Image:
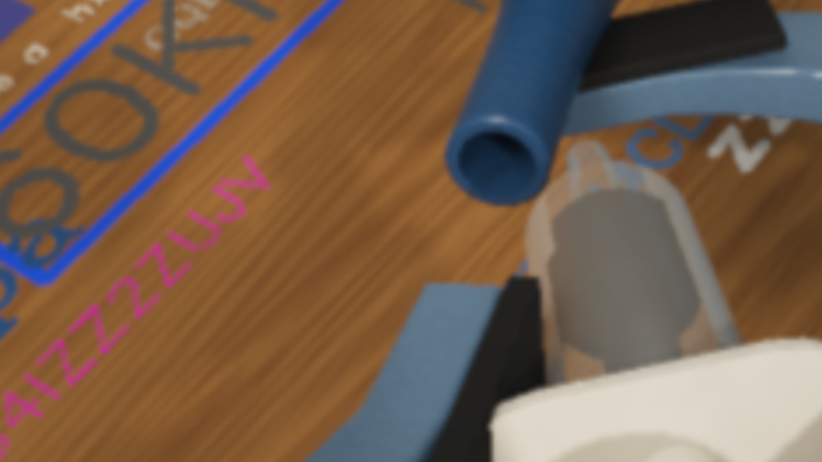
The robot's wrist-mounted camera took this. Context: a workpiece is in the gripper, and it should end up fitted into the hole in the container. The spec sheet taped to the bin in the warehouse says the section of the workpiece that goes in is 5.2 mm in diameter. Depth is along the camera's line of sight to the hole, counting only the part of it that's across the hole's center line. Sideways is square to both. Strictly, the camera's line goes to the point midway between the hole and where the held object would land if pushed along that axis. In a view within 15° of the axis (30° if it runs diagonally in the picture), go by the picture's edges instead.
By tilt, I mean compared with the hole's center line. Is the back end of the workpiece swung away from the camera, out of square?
No
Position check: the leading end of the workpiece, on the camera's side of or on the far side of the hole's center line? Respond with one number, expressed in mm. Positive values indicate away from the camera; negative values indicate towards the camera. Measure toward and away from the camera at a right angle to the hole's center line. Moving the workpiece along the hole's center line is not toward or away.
-5
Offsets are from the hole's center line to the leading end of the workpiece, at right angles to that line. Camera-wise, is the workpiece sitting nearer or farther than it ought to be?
nearer
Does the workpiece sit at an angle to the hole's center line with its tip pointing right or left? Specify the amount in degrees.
Left, 9 degrees
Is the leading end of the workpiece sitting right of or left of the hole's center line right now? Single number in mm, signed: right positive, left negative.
8
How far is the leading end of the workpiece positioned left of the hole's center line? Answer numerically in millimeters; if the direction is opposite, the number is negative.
-8
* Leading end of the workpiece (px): [588, 160]
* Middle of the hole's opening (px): [497, 164]
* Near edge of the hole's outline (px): [506, 133]
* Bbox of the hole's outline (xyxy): [458, 130, 536, 197]
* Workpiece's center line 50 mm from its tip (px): [648, 375]
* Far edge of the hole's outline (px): [488, 195]
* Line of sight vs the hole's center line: 34 degrees
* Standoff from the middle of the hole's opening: 2 mm
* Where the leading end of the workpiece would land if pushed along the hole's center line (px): [590, 151]
